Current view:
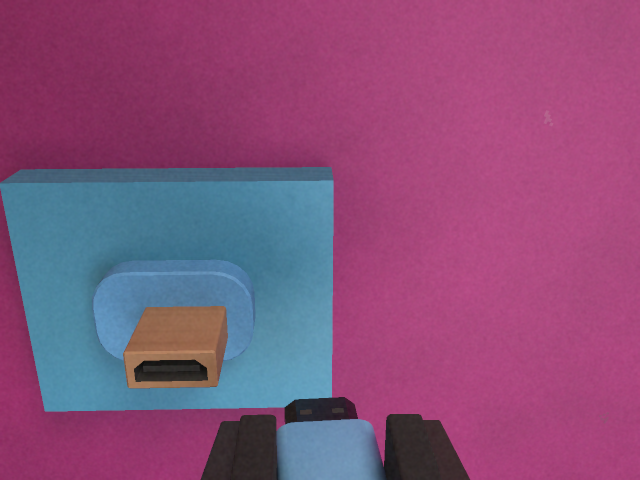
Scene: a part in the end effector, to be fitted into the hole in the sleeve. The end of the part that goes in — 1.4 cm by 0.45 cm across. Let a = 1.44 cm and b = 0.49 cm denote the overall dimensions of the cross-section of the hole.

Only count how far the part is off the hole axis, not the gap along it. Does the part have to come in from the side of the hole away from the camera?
Yes

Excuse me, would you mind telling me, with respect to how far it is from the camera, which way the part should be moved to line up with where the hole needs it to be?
Nearer the camera

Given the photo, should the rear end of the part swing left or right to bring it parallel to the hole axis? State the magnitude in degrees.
Left, 4 degrees

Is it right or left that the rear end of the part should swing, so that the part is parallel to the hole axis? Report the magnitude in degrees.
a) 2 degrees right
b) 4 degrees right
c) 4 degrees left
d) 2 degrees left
c

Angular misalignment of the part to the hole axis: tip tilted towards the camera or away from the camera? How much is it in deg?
0 degrees
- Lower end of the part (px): (319, 406)
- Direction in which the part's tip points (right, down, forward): [-0.10, -0.39, 0.92]
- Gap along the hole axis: 3 mm
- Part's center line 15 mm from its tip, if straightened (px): (321, 459)
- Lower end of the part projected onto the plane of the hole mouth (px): (319, 396)
